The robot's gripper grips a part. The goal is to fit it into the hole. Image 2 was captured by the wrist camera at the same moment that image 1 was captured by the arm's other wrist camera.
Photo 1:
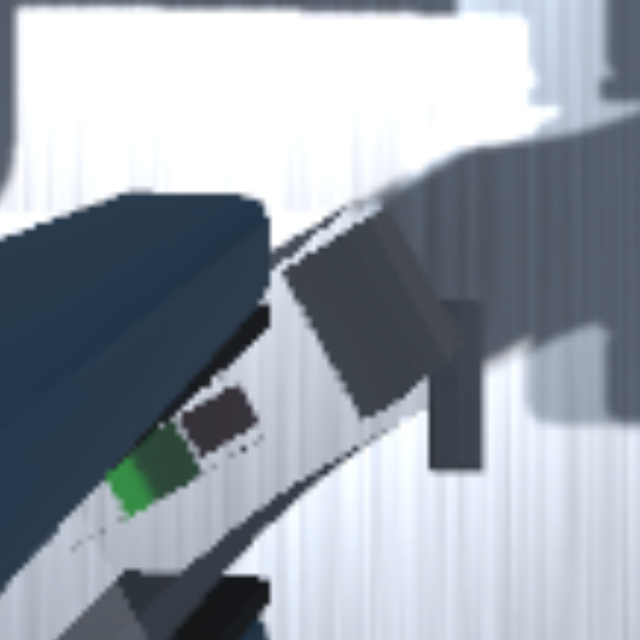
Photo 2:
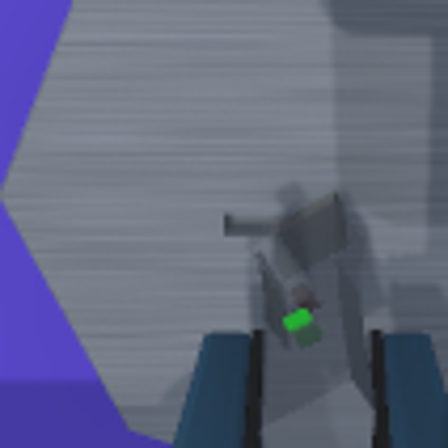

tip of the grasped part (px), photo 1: (408, 285)
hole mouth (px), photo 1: (456, 386)
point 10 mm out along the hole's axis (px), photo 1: (406, 445)
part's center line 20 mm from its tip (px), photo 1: (268, 387)
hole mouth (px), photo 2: (261, 225)
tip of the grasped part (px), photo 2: (308, 214)
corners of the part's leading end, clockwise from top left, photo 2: (275, 223), (332, 191), (342, 206), (285, 238)
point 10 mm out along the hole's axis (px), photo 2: (258, 269)
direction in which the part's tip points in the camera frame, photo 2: [-0.02, -0.31, 0.95]
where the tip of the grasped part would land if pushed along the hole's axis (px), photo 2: (308, 209)
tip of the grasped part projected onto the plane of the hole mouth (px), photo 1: (415, 278)
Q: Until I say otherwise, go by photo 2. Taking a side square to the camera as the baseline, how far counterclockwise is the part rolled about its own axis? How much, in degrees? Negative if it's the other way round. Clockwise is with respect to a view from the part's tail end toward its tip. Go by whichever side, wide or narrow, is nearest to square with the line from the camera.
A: 29
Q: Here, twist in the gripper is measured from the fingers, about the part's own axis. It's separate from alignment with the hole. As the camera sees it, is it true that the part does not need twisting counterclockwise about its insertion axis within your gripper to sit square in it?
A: Yes
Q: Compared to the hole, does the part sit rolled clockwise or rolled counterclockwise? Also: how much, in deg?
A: 31° counterclockwise
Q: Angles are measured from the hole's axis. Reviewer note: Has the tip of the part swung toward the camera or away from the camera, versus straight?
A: The tip has swung 4° away from the camera.
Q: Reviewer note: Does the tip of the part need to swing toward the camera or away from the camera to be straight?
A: The tip needs to swing 4° toward the camera.
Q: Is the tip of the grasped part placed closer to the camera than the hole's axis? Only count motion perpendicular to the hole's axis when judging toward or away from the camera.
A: yes
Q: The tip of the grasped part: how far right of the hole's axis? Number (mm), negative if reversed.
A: 5.8
